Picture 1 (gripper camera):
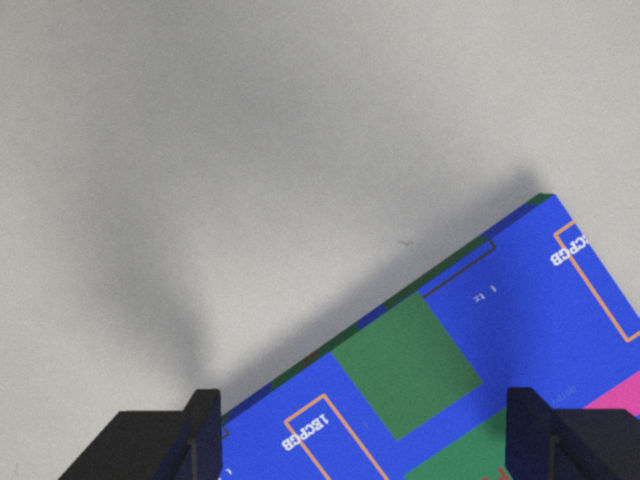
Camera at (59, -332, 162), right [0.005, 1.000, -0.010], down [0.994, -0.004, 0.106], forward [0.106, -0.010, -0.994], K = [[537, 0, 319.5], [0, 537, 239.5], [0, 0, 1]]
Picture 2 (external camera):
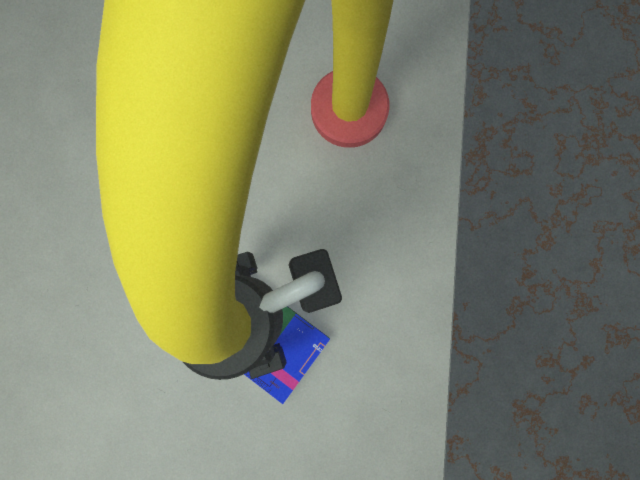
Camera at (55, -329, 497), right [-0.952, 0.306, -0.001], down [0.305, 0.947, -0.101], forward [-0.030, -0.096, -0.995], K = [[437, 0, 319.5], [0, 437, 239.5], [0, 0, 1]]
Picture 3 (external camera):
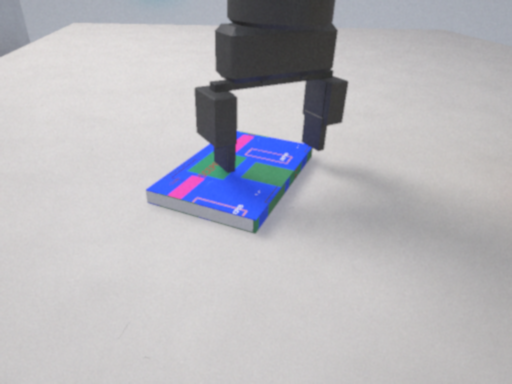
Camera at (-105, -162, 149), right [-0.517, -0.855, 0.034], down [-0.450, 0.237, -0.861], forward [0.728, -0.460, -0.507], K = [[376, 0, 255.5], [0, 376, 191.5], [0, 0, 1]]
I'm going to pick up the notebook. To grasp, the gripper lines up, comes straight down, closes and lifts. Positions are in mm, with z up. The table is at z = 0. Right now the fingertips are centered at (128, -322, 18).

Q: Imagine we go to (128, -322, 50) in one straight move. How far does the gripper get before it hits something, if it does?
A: All the way
